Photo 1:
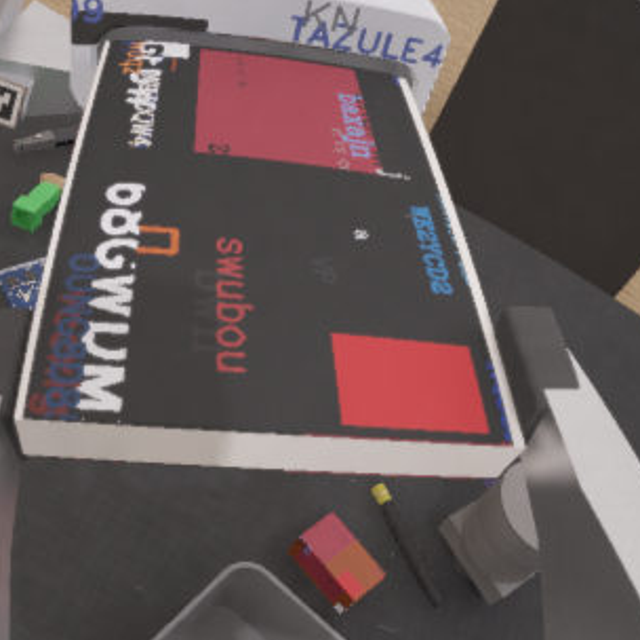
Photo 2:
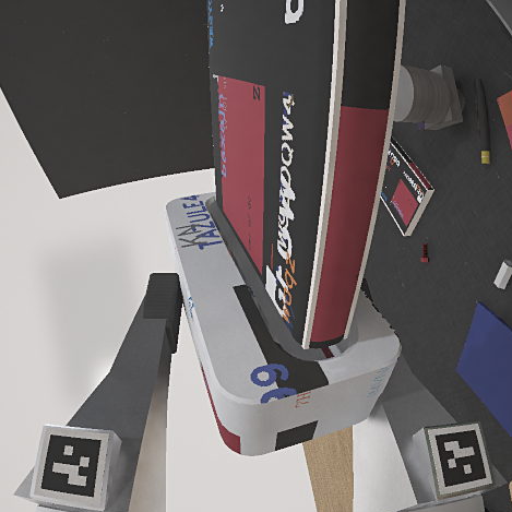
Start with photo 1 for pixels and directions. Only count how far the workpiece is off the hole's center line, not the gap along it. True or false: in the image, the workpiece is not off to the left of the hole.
False
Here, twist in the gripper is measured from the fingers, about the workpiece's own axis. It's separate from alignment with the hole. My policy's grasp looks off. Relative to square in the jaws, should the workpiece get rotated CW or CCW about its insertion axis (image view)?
CCW
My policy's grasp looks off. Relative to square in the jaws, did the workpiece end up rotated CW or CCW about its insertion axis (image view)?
CW
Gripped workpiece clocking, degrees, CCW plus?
-7°
